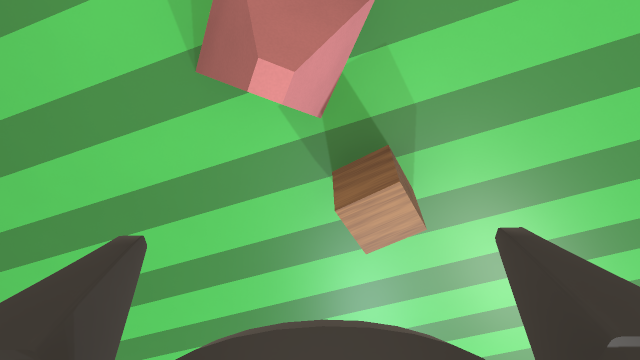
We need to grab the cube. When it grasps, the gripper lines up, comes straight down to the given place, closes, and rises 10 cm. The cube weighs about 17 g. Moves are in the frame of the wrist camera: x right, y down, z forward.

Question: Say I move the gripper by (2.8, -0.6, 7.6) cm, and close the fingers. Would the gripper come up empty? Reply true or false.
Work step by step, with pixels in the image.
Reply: Open fingertips: (273, 203) and (483, 199)
Their height above the table: 1.4 cm
Way in: clear.
The fingers overlap it by 1.6 cm from their tips.
Width at the pads: 3.9 cm
Once gripped, the pads press on it about 5° from head-on.
Weight: about 17 g
Center of mass: (377, 199), 0.3 cm horizontally from the middle of where it's gripped
The pads can hold that.
Answer: false
